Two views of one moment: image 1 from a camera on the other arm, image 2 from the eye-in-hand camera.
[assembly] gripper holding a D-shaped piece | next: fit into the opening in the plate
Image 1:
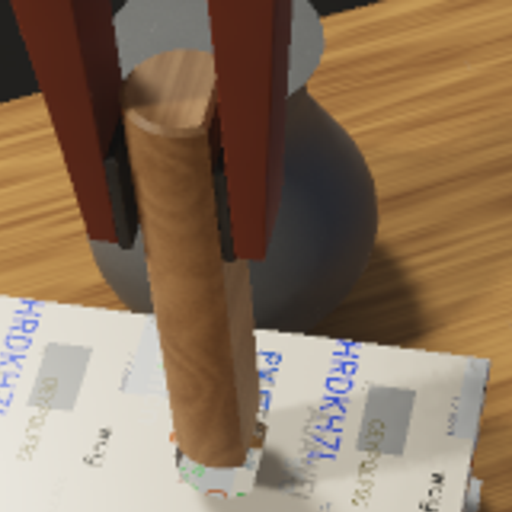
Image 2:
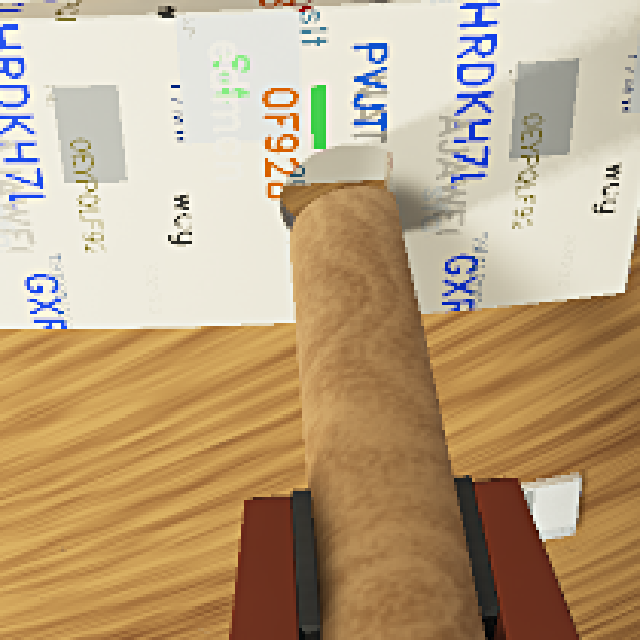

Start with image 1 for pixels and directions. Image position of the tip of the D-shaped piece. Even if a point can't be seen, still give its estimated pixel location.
(225, 432)
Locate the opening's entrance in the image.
(228, 454)
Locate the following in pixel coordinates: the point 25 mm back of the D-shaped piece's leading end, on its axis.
(213, 336)
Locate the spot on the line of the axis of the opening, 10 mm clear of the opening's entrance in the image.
(224, 419)
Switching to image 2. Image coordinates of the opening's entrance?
(348, 200)
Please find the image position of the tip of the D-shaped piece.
(354, 235)
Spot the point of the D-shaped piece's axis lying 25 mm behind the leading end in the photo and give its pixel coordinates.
(374, 360)
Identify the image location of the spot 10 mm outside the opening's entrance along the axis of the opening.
(355, 244)
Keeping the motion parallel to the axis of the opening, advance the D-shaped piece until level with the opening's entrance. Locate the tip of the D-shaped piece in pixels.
(349, 204)
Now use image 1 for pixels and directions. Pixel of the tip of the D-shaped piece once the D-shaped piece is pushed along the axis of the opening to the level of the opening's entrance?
(228, 457)
